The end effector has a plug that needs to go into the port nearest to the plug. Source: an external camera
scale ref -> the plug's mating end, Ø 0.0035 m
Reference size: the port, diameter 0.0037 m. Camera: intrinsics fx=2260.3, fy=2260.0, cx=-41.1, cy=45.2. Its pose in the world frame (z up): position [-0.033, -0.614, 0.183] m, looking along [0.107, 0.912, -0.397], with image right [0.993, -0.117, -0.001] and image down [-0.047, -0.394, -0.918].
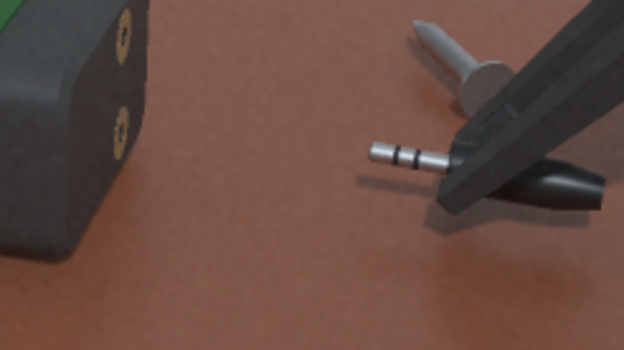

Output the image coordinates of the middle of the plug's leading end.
(369, 151)
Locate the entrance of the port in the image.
(120, 133)
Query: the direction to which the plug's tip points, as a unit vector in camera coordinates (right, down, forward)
[-0.95, -0.17, 0.28]
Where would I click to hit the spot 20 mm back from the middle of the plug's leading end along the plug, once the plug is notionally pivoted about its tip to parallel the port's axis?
(487, 167)
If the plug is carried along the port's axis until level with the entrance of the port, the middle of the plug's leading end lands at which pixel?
(125, 118)
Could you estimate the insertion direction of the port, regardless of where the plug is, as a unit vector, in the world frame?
[-0.91, 0.41, 0.00]
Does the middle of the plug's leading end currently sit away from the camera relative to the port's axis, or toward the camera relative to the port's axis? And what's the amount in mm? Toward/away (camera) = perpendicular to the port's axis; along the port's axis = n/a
Away, 2.6 mm
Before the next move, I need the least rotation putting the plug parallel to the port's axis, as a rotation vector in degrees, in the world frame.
[-1, -2, 1]
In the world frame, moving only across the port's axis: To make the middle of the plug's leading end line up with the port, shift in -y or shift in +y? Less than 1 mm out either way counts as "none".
-y
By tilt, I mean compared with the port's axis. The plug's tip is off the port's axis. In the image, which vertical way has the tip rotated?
Up
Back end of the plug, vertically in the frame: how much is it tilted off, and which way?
3°, down
